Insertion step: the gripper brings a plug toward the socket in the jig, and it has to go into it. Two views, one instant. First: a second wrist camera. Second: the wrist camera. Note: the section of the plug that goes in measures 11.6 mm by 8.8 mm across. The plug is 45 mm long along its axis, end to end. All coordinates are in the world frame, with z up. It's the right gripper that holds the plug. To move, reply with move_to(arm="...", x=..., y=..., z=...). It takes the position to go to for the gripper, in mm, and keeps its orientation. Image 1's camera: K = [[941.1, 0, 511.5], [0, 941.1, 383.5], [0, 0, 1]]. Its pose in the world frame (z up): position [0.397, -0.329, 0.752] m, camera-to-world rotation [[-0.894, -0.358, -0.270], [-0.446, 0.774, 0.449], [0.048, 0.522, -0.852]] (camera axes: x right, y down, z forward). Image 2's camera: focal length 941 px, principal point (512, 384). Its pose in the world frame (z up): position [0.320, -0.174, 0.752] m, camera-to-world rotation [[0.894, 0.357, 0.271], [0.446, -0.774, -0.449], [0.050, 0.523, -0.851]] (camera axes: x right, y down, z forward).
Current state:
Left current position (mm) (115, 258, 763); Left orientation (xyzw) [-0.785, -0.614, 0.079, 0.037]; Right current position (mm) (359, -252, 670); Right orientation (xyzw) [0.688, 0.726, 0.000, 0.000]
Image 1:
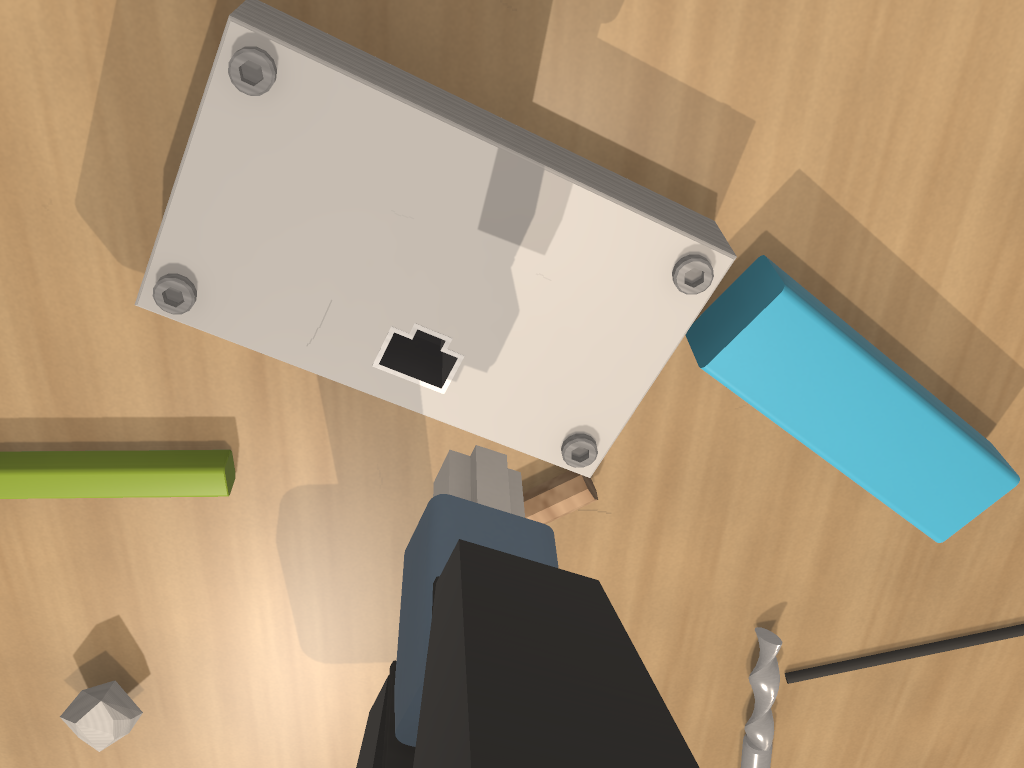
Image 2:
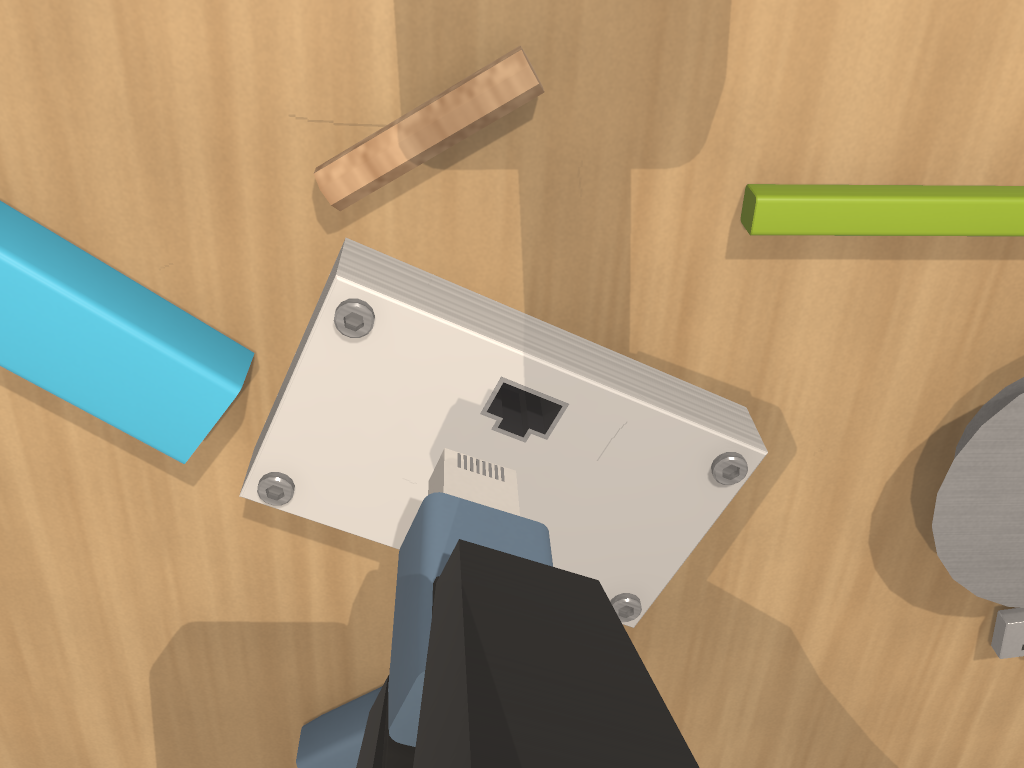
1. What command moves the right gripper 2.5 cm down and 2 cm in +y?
move_to(arm="right", x=359, y=-232, z=645)
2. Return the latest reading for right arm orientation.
[0.688, 0.726, 0.000, 0.000]
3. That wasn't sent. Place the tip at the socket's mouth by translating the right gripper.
move_to(arm="right", x=370, y=-253, z=644)
